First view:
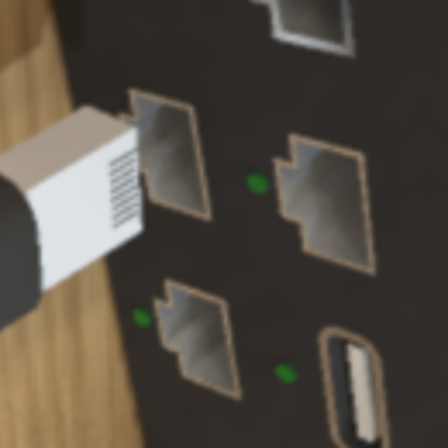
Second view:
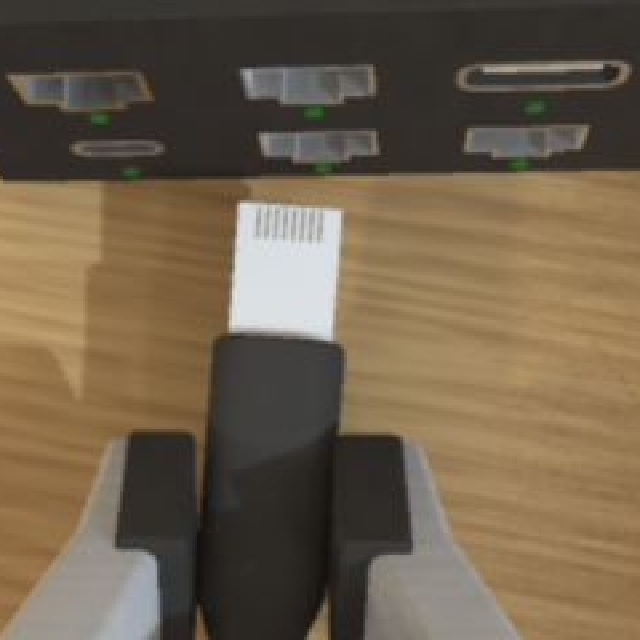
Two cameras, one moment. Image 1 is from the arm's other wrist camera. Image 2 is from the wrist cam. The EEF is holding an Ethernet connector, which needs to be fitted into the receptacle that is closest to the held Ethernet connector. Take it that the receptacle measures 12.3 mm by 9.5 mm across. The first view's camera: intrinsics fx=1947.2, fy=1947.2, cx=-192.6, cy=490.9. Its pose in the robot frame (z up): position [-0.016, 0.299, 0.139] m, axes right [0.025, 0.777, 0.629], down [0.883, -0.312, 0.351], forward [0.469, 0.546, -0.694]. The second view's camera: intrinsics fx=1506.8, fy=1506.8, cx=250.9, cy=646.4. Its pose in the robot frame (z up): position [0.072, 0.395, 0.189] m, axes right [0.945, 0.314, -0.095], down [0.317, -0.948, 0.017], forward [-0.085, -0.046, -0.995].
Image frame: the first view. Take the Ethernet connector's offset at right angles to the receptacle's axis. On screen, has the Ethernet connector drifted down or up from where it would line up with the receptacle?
Up
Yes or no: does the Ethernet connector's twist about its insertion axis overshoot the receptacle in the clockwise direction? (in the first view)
Yes
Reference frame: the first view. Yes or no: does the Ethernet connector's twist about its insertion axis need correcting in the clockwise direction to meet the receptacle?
No
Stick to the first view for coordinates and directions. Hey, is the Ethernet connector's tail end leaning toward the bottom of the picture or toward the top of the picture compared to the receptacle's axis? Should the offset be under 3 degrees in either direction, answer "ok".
up
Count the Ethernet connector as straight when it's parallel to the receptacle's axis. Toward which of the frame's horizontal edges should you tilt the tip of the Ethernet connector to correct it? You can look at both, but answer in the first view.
Toward the top edge
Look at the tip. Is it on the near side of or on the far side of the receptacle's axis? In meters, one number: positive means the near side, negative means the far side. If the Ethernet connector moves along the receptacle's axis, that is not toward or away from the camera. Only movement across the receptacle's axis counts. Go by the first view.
+0.002
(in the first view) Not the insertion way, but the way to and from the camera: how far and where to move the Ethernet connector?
2 mm farther from the camera
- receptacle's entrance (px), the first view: (170, 154)
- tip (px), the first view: (115, 167)
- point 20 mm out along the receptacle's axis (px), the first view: (32, 259)
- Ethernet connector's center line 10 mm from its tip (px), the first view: (40, 212)
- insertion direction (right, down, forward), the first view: [0.73, -0.57, 0.37]
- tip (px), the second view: (290, 211)
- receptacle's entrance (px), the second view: (318, 143)
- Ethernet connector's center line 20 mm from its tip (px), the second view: (276, 386)
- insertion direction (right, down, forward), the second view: [0.01, -1.00, -0.02]
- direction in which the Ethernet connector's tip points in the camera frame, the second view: [0.08, -0.99, -0.07]
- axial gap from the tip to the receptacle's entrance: 0.008 m
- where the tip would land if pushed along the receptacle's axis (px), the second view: (291, 143)
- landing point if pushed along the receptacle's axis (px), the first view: (167, 128)
